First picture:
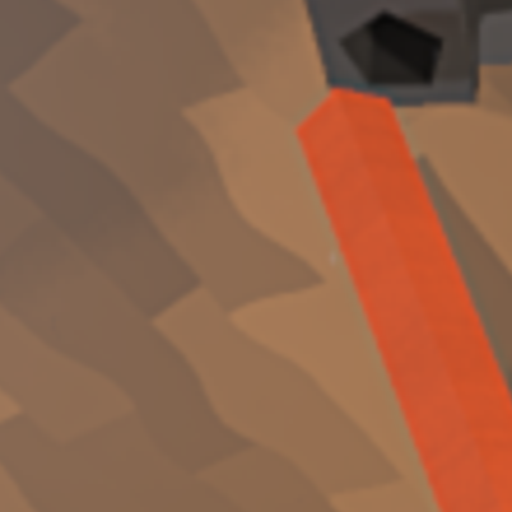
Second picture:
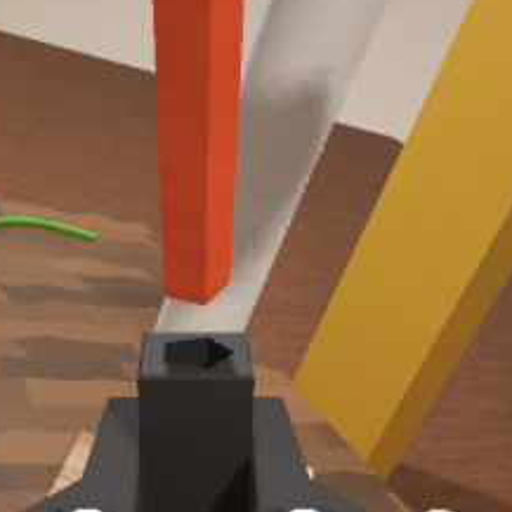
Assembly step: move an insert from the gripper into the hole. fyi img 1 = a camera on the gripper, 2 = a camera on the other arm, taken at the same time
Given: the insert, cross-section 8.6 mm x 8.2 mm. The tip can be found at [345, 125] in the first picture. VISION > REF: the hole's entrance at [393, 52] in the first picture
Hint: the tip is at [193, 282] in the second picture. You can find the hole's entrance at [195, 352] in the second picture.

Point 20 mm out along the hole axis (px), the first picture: [382, 241]
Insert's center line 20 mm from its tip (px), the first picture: [416, 306]
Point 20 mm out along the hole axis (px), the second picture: [195, 189]
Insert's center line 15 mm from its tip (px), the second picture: [194, 175]
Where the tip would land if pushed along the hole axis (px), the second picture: [194, 339]
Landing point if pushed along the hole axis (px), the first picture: [350, 55]
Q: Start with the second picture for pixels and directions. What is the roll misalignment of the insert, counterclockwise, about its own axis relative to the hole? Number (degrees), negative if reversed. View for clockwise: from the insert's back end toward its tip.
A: 0
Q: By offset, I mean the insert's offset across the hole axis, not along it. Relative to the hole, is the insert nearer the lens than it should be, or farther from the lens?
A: Farther
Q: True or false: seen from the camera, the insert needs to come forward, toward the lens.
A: True
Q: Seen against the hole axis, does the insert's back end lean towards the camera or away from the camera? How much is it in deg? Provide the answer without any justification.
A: 21° towards
